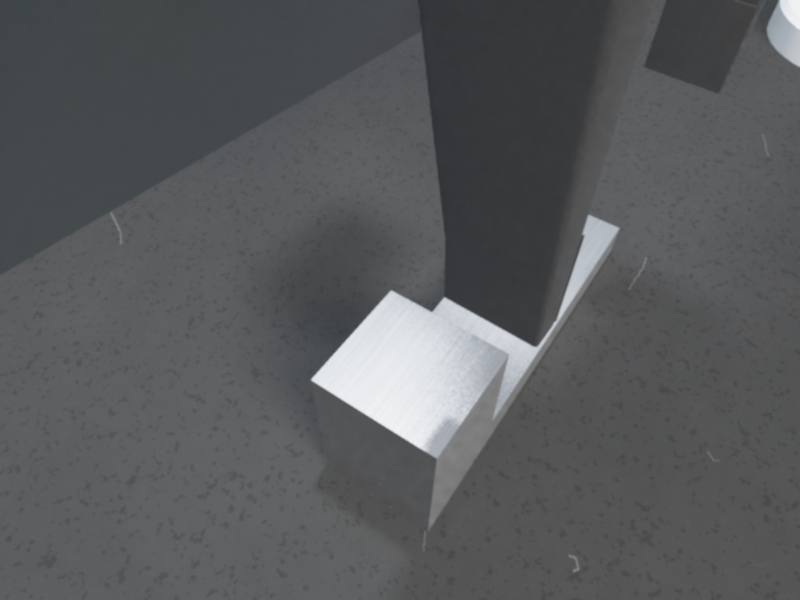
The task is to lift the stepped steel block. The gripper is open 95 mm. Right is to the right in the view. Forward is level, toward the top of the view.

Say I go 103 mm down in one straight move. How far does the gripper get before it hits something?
About 49 mm
